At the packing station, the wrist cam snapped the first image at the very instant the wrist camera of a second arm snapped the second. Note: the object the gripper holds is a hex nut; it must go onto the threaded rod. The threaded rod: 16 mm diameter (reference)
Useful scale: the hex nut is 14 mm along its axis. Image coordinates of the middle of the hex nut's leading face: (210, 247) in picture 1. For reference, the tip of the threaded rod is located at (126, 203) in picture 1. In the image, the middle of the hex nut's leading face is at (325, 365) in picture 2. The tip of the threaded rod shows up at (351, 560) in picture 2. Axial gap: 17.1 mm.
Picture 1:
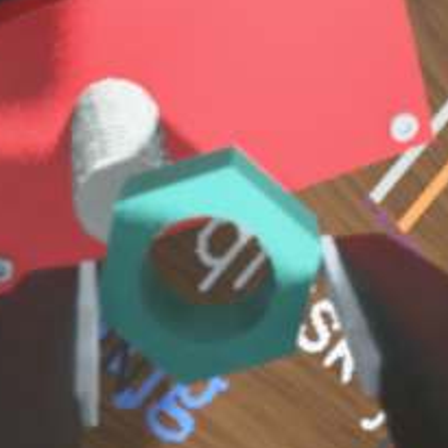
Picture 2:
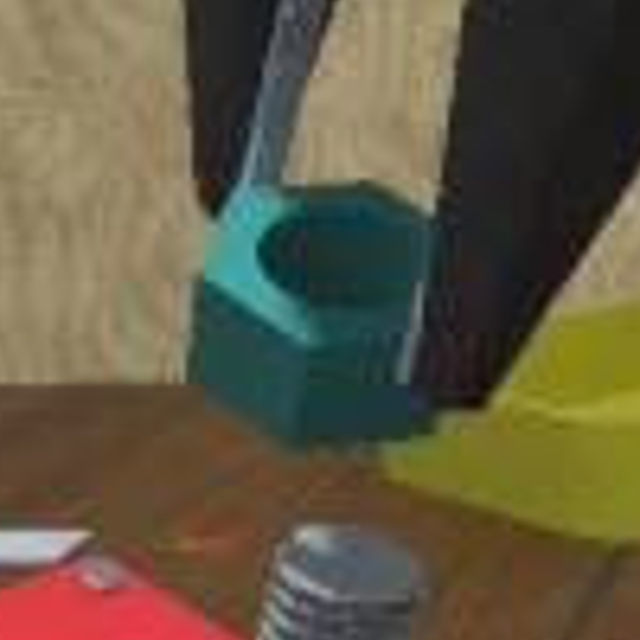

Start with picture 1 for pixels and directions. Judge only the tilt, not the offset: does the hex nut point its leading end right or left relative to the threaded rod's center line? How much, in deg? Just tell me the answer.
8° right
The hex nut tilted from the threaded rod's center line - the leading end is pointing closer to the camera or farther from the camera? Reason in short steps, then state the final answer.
If it were straight, the hex nut would be seen about 29° from end-on
It's seen about 18° from end-on
Its rear end leans 29 - 18 = 11° closer to the camera, so its leading end points farther from the camera
Final answer: farther
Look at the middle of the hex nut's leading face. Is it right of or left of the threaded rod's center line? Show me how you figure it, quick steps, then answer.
Leading end at (210, 247), threaded rod at (126, 203)
Gap along the axis ≈ 17.1 mm
Pushed straight on, it lands at (195, 195)
Its miss has a component of 69.5 px right
Scale that way ≈ 6.68 px/mm
Offset = 69.5 / 6.68 = 10.4 mm
Final answer: right
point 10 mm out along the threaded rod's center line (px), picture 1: (130, 233)
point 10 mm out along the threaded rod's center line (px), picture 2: (370, 474)
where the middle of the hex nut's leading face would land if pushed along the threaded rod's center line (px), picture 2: (295, 511)
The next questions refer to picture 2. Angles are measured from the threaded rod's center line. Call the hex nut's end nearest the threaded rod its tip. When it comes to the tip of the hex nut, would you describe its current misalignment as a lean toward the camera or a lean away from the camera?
Away
